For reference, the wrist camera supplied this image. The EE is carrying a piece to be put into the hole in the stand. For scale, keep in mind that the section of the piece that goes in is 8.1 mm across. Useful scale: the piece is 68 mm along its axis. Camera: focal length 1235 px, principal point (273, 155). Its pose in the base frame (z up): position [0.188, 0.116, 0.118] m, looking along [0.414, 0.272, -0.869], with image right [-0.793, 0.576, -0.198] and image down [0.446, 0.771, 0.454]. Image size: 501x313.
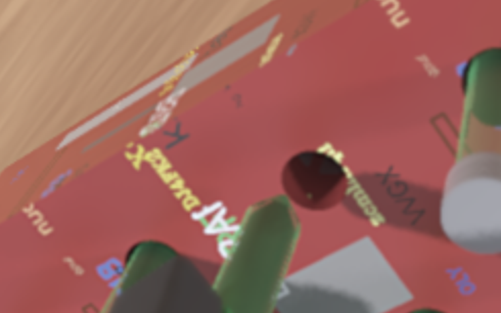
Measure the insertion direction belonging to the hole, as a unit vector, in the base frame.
[0.00, 0.00, -1.00]
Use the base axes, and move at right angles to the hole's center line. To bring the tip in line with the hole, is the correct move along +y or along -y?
+y
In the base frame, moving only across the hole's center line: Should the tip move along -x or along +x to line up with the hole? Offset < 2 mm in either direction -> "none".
-x
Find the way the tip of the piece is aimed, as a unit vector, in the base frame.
[0.00, 0.00, -1.00]
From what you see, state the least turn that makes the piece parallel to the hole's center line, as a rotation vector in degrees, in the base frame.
[0, 0, 0]
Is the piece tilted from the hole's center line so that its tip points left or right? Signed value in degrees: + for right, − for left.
0
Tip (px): (282, 200)
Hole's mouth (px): (314, 180)
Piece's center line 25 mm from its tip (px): (244, 295)
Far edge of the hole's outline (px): (304, 208)
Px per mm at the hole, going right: 6.7
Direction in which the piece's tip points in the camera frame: [0.20, -0.45, 0.87]
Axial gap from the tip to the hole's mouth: 7.2 mm
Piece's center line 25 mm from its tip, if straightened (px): (244, 295)
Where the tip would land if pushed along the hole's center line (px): (291, 176)
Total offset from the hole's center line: 3.6 mm
